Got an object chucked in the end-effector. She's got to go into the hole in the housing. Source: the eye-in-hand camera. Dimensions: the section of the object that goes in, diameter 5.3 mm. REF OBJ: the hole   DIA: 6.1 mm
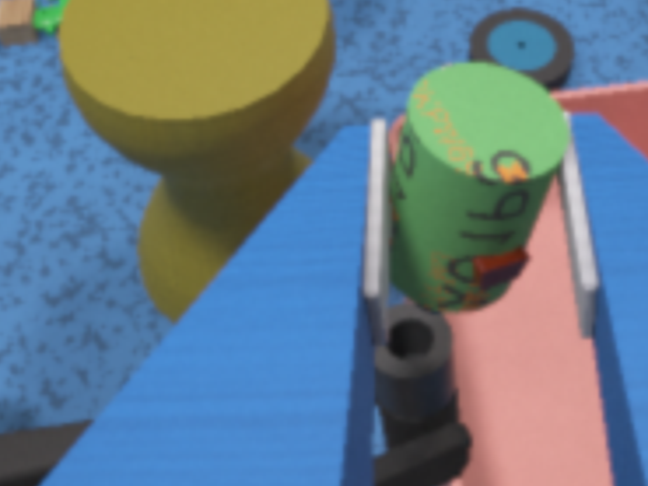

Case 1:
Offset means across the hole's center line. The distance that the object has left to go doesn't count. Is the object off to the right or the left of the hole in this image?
The right
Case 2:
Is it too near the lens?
Yes
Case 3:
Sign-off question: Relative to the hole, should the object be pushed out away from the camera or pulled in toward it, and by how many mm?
Out away from the camera, 3.0 mm
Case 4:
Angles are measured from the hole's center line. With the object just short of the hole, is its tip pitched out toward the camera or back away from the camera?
Back away from the camera
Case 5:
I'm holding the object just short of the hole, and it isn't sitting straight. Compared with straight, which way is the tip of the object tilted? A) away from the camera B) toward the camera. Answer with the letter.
A
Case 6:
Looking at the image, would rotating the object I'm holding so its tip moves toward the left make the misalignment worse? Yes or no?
Yes
